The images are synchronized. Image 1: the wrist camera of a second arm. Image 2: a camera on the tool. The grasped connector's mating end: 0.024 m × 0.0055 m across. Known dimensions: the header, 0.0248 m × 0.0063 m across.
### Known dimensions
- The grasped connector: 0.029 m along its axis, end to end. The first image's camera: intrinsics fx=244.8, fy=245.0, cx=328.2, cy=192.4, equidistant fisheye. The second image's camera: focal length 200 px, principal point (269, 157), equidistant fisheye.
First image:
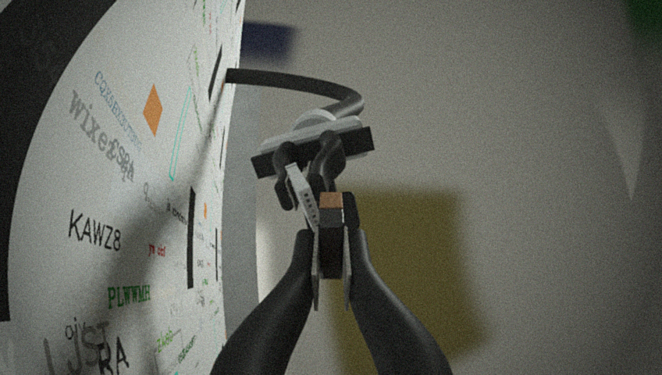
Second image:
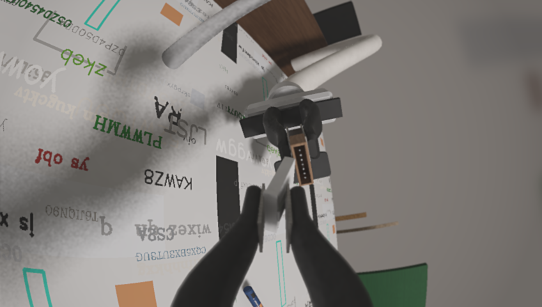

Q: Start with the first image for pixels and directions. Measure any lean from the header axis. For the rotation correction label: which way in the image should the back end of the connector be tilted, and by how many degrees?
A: Right, 20°
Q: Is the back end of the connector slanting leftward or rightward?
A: It slants leftward.
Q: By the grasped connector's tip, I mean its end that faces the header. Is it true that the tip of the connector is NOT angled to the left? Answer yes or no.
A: yes
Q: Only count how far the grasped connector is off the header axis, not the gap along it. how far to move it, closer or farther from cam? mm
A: farther, 1.7 mm
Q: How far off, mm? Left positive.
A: 8.6 mm
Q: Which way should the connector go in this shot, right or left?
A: It should go right.
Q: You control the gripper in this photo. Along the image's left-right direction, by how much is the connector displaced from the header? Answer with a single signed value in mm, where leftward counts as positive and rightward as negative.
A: +8.6 mm
